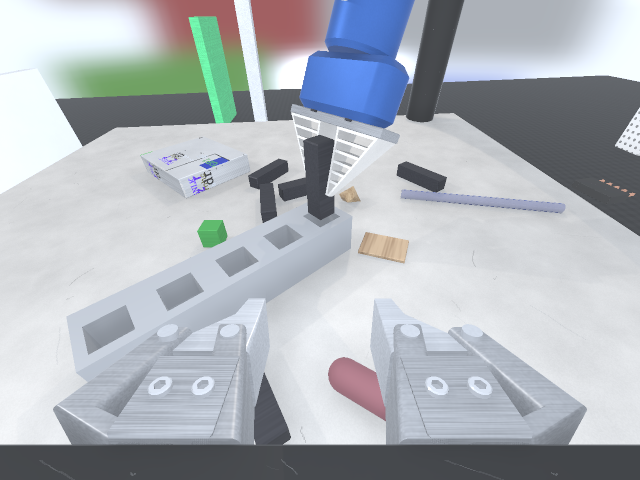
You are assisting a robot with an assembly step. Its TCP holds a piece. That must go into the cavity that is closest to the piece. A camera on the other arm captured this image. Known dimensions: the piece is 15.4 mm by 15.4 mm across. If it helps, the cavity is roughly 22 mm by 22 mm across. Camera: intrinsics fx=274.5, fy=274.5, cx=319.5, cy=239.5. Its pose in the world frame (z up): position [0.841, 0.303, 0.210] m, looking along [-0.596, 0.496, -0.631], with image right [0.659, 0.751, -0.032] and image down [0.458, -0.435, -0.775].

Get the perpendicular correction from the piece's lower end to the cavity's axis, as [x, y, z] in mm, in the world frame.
[0.0, 0.0, 0.0]
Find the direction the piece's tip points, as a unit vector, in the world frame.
[0.00, 0.00, -1.00]
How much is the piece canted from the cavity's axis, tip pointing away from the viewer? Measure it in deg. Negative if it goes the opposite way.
0
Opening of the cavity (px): (321, 216)
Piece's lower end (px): (321, 213)
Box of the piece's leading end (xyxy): [309, 207, 333, 220]
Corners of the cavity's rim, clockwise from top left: (302, 216), (322, 206), (340, 216), (320, 227)
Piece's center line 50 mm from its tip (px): (319, 154)
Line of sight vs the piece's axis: 56°
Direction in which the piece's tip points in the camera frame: [0.03, 0.77, 0.63]
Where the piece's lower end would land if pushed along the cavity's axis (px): (321, 216)
